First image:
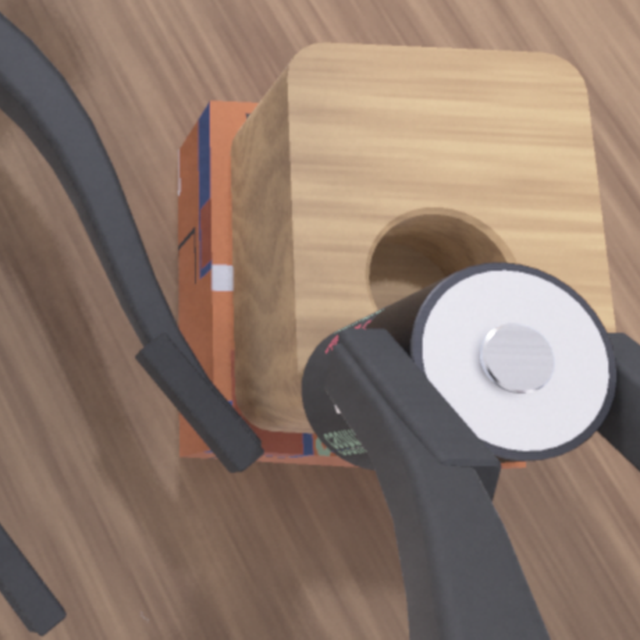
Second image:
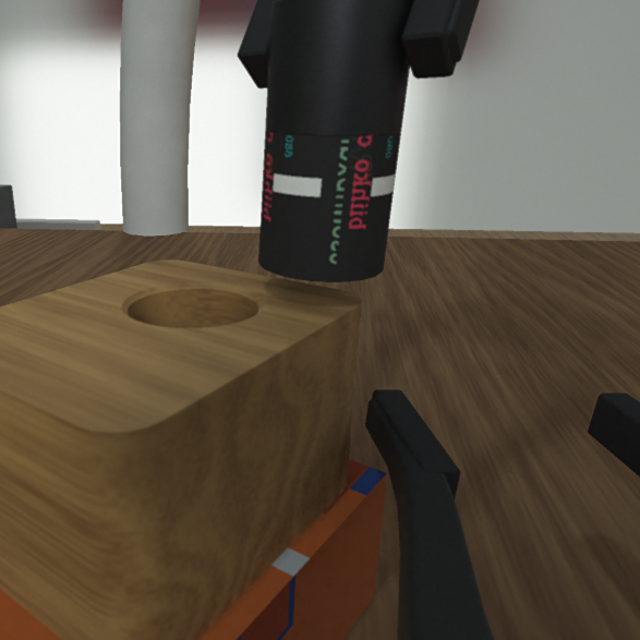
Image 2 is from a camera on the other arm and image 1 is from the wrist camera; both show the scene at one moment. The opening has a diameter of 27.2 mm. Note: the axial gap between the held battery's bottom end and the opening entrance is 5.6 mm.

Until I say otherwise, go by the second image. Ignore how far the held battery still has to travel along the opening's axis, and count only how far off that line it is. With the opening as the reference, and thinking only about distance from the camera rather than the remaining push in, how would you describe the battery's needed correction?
Closer to the camera

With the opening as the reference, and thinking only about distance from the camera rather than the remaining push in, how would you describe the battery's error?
Further from the camera than the target

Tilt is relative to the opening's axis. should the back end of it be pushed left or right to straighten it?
left

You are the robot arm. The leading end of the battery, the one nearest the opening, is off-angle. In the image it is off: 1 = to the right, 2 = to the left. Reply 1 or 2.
2

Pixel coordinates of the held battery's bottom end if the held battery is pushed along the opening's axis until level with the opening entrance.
(318, 290)

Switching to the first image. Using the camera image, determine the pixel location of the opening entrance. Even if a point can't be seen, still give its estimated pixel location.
(444, 281)

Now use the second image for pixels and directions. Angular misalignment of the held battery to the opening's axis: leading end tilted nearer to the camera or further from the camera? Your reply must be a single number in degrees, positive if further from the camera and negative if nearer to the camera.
1

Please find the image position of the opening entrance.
(192, 303)

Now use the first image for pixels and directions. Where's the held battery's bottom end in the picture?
(374, 396)

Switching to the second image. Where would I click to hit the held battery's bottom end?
(319, 265)

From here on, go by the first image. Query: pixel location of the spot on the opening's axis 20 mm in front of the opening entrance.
(498, 256)

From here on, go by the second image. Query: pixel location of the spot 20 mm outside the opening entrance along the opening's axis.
(190, 206)

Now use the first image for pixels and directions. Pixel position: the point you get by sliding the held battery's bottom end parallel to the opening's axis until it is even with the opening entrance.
(362, 399)

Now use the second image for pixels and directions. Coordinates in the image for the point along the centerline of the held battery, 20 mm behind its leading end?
(328, 169)
